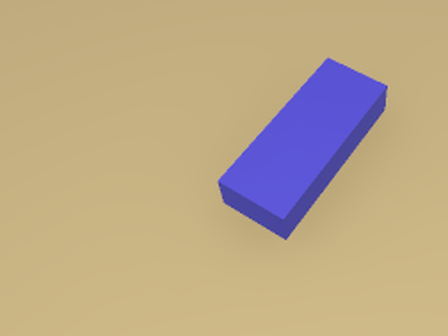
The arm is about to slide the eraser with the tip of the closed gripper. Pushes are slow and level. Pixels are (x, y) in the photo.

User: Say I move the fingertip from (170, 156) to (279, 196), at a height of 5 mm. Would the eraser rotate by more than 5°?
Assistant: Yes.
